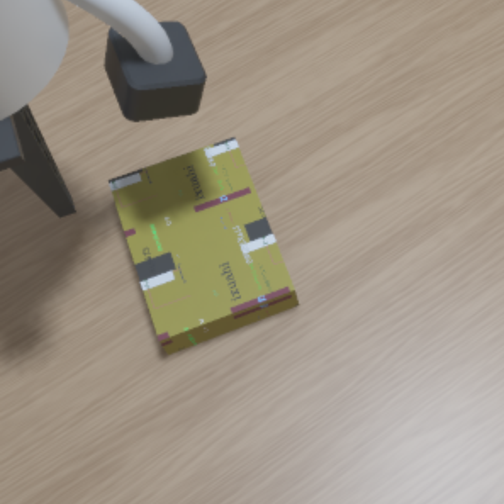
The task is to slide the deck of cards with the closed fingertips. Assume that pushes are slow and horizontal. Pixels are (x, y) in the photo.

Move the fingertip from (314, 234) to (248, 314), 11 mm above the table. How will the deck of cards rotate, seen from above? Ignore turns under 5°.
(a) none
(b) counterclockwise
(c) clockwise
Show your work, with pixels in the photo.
In the photo, it goes mostly down.
The center of mass is at (202, 242).
The push's line passes right of the center of mass.
Pushing down, right of the center of mass, turns it clockwise.
Answer: c
